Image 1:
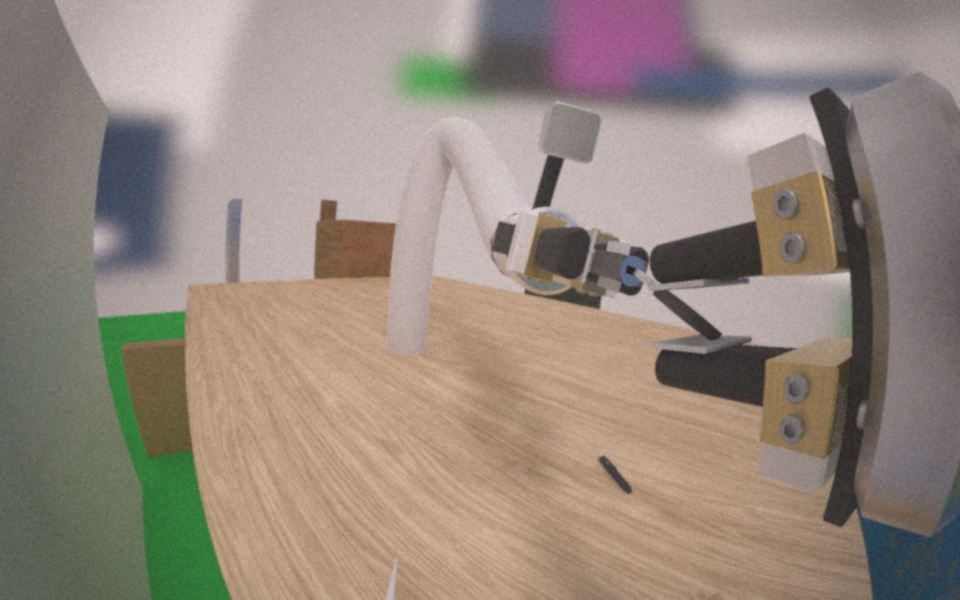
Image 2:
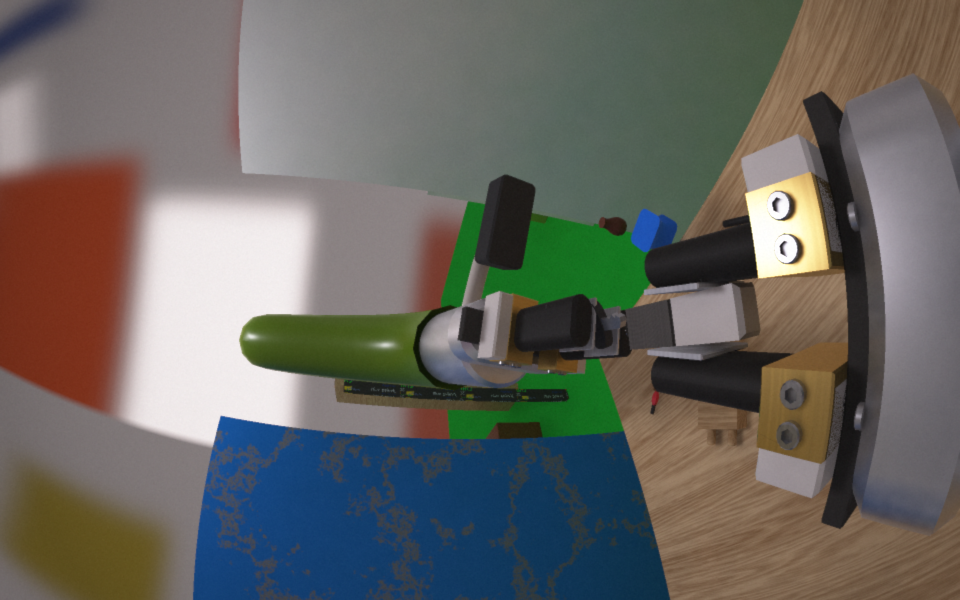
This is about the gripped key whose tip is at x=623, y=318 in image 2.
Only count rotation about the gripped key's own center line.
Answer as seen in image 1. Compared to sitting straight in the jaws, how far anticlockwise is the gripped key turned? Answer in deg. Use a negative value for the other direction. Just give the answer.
-29.9
